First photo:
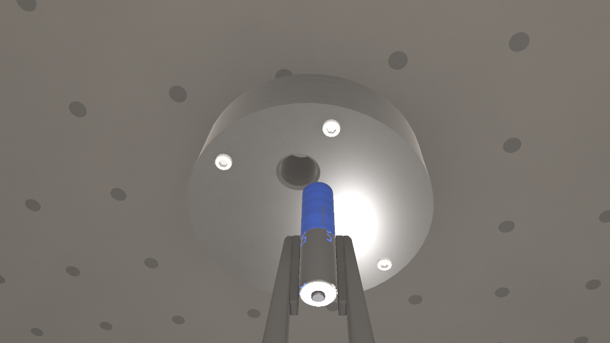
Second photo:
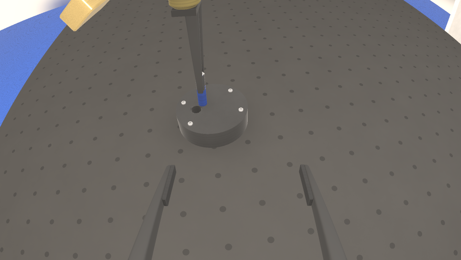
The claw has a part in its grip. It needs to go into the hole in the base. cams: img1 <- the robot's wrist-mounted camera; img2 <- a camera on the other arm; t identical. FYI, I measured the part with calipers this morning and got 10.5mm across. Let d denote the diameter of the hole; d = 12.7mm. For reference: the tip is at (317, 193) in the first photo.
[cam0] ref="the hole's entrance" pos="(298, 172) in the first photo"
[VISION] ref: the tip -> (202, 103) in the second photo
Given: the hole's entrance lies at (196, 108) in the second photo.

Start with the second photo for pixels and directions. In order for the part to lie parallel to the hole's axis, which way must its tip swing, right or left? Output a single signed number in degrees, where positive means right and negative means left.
1.9

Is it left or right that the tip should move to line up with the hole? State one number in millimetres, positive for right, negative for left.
-8.8

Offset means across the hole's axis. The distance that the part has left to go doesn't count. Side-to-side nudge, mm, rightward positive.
-8.8 mm

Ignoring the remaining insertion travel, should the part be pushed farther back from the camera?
No.

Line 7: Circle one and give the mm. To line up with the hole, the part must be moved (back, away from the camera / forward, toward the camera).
Forward, toward the camera, 4.8 mm

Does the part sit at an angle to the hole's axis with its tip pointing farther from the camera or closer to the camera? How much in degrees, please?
1.1° closer

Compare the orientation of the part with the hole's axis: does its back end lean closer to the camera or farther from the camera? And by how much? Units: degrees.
1.1° farther
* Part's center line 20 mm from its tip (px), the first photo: (317, 233)
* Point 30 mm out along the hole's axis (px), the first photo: (292, 229)
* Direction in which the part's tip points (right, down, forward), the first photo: [0.02, -0.57, 0.82]
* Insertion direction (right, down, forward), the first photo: [0.05, -0.54, 0.84]
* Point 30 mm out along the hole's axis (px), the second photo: (192, 89)
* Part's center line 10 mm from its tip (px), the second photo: (202, 97)
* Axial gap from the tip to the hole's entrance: 1.6 mm
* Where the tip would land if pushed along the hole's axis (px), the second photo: (202, 104)
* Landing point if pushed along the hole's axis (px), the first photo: (317, 190)

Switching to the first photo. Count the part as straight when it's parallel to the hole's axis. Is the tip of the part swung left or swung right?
It's swung left.

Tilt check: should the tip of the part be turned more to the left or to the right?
right

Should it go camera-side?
Yes.

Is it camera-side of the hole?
No.
